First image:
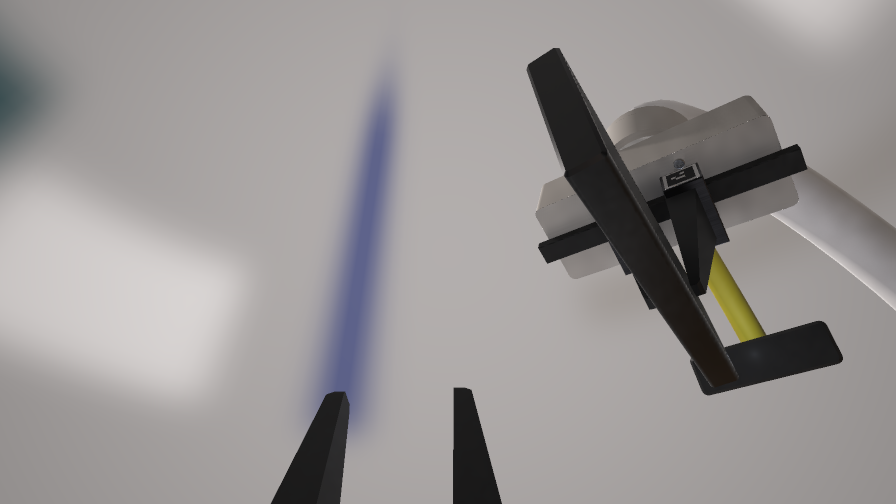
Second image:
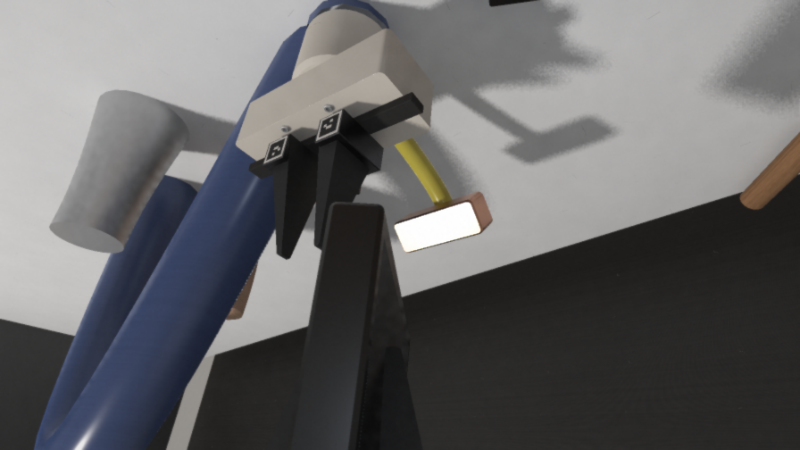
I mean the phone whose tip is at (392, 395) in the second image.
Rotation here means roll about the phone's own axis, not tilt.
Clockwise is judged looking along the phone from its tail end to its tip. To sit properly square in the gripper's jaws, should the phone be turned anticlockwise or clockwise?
anticlockwise

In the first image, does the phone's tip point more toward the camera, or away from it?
toward

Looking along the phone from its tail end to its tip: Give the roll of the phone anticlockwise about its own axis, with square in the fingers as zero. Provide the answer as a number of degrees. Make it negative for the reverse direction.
-7

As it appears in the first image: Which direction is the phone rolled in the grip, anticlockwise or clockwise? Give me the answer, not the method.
anticlockwise

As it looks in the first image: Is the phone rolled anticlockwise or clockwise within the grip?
anticlockwise
